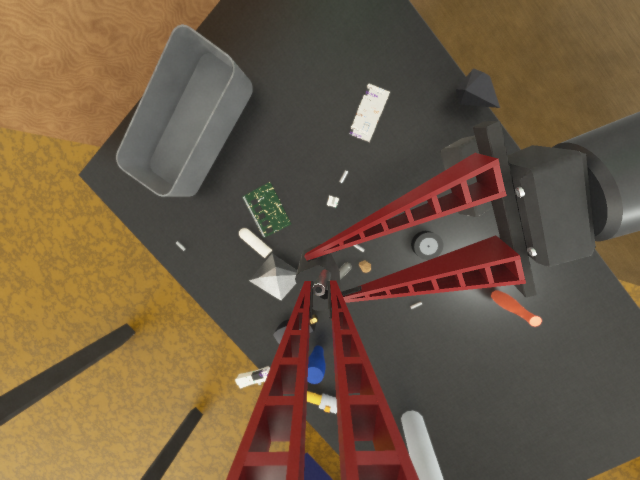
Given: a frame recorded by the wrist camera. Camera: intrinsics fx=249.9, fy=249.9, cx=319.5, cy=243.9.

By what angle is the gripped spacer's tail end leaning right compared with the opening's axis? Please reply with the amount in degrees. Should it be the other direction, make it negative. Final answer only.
-8
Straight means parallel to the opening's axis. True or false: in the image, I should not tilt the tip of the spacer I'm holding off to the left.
False
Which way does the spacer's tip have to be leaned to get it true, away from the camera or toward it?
Toward
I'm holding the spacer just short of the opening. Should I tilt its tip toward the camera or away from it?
Toward the camera.
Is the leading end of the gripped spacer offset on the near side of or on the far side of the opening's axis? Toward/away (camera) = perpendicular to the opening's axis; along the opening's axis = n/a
near side
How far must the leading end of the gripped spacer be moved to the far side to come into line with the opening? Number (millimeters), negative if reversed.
19.0
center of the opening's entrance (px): (324, 294)
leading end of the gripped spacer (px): (325, 275)
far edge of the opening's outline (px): (324, 299)
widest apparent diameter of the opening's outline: 11 px
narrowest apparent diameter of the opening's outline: 10 px
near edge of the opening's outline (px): (325, 289)
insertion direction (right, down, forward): [0.05, -0.38, 0.92]
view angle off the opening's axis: 34°
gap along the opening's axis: 8.1 mm
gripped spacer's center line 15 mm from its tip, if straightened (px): (324, 288)
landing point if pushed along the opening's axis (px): (325, 268)
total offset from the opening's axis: 19.0 mm
